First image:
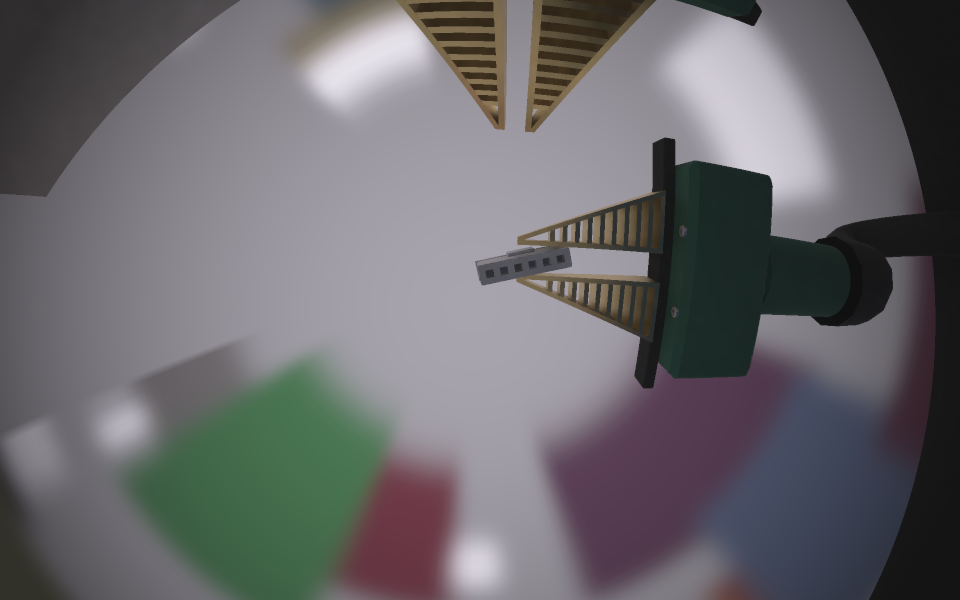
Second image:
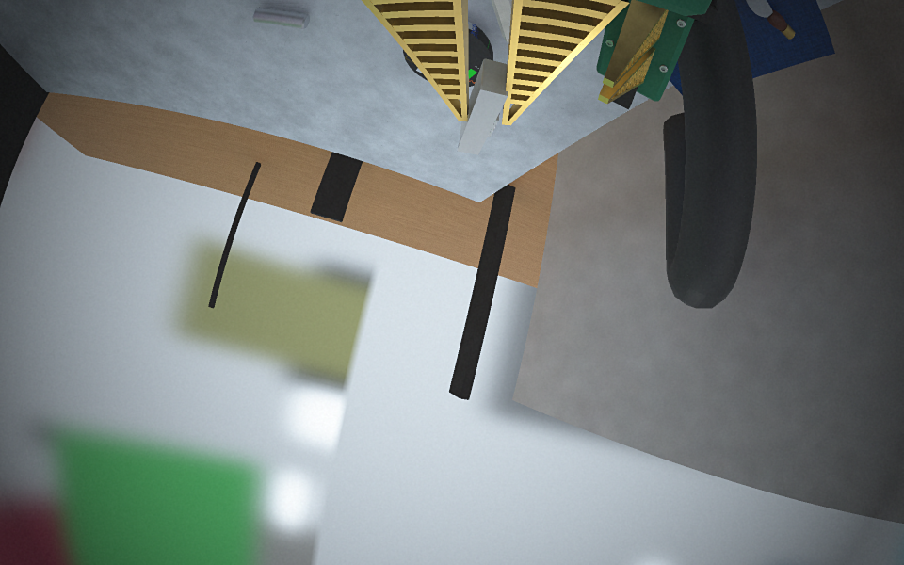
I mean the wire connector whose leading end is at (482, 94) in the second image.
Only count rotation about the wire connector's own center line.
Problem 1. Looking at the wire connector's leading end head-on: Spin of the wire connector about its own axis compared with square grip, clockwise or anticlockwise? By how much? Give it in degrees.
anticlockwise, 13°
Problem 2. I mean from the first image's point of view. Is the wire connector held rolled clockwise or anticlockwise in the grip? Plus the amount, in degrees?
anticlockwise, 13°
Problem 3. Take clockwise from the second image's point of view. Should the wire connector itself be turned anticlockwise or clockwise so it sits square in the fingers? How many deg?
anticlockwise, 13°
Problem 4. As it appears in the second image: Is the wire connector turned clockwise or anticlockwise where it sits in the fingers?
clockwise
